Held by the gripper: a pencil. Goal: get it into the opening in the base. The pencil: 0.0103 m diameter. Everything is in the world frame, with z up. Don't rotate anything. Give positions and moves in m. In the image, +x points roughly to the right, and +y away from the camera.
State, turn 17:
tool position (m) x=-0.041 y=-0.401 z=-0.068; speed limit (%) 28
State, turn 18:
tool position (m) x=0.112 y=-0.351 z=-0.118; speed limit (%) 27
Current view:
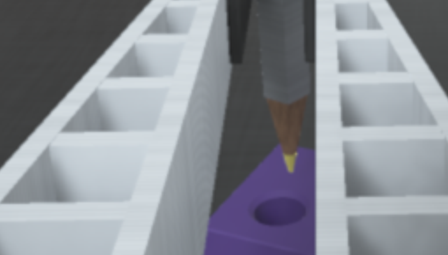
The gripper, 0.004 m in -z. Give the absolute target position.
x=0.112 y=-0.351 z=-0.122

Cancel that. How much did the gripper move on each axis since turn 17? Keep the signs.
x=0.153 y=0.050 z=-0.050

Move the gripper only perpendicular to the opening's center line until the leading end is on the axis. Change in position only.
x=-0.003 y=-0.006 z=0.000
